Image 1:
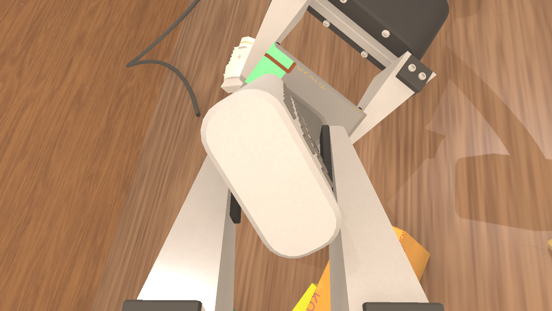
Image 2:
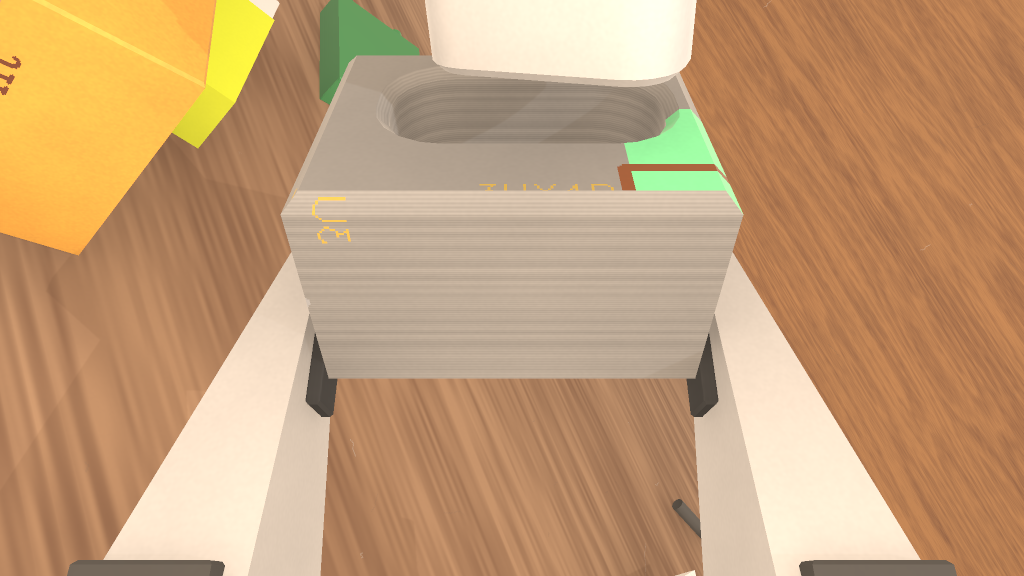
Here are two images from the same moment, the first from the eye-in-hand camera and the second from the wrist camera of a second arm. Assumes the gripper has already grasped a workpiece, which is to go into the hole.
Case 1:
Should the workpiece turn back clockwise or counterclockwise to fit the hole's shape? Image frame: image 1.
counterclockwise
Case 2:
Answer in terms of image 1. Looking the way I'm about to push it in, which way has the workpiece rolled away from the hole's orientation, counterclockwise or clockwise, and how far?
Clockwise, 23°.
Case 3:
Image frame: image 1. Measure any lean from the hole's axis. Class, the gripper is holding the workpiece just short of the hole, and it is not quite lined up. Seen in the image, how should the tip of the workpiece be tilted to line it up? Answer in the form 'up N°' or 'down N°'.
down 8°
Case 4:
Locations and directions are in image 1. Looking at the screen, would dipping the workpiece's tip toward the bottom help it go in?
Yes
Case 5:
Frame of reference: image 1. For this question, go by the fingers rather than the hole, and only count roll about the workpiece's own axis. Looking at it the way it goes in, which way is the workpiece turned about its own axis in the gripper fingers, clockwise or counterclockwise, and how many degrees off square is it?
29° counterclockwise
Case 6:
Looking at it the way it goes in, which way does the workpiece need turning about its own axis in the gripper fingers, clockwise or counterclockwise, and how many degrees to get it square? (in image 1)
29° clockwise
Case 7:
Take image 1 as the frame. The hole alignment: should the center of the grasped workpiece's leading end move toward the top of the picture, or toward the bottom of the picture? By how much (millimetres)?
3.3 mm down
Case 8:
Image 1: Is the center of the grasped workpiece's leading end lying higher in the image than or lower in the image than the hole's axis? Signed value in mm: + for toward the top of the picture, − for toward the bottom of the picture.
3.3
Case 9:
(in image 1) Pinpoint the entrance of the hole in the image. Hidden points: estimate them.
[284, 119]
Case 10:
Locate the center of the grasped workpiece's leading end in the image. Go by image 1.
[278, 113]
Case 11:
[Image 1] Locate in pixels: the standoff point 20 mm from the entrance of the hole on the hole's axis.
[285, 120]
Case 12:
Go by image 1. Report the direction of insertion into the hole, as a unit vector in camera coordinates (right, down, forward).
[-0.01, -0.13, 0.99]
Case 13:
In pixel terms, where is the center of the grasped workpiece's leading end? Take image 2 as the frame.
[557, 64]
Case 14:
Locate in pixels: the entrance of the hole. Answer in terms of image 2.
[527, 100]
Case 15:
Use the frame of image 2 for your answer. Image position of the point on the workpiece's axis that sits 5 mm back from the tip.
[556, 30]
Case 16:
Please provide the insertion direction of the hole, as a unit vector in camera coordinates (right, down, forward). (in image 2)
[0.00, 0.74, 0.67]
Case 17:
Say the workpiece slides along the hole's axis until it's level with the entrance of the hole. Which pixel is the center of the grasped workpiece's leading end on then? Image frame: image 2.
[555, 102]
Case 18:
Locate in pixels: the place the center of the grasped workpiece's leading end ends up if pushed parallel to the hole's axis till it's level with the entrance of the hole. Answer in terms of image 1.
[278, 113]
